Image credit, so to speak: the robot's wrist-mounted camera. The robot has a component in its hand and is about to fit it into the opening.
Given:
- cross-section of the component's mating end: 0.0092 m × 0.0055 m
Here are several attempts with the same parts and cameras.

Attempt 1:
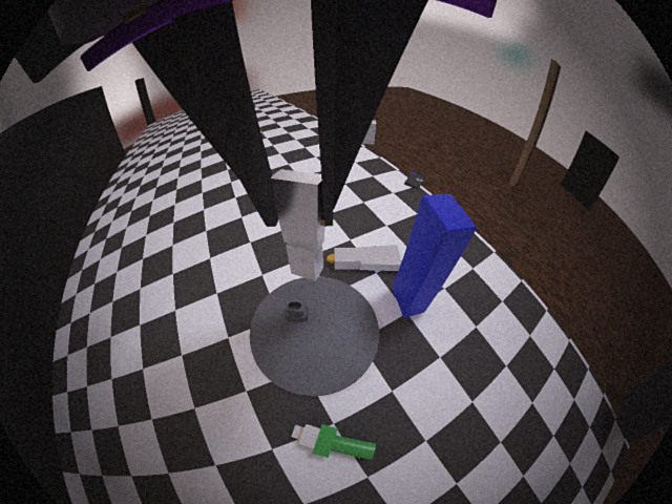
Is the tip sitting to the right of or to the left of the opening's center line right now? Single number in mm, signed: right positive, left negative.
13.1
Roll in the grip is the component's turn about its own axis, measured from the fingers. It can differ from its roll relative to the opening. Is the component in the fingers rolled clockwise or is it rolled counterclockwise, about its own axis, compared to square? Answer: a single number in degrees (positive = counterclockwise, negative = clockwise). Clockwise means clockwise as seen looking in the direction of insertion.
-20.8
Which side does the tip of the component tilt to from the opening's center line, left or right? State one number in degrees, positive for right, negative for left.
-1.7
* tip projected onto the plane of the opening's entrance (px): (312, 305)

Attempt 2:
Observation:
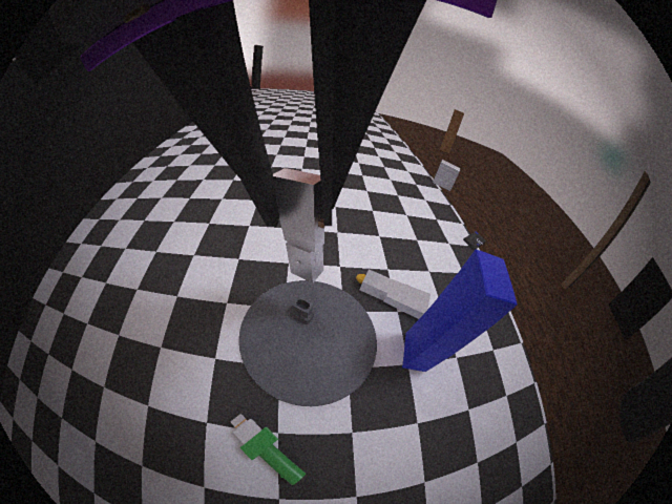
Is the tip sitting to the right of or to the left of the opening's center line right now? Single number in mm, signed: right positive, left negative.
1.9
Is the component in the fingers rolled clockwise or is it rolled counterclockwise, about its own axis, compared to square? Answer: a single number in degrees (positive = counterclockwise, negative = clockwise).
-30.1
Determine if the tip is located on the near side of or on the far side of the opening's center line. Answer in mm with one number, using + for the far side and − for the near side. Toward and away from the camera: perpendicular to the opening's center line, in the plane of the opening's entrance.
0.5
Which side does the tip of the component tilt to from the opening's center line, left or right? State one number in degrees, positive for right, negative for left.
8.7
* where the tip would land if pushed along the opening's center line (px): (305, 304)

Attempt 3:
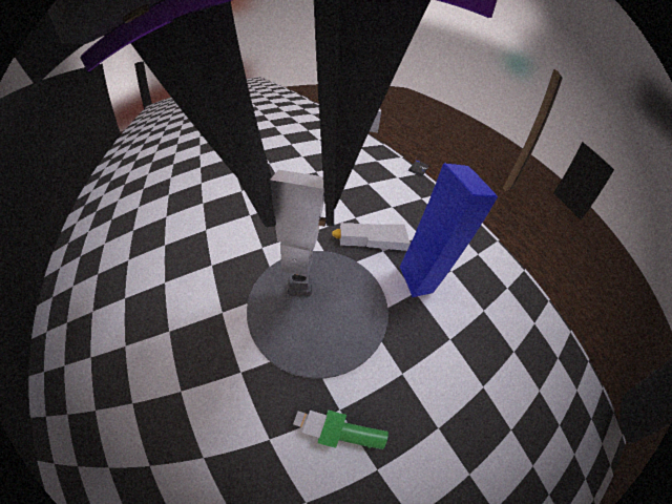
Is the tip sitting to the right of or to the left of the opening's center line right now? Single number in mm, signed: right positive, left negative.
-1.0
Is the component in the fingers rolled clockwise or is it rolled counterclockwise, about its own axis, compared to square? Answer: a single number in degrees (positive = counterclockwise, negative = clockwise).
-9.7
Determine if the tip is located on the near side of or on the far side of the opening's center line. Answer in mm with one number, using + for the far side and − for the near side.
-5.3
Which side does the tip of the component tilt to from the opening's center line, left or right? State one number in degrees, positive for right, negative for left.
-3.8
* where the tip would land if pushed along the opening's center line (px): (298, 284)
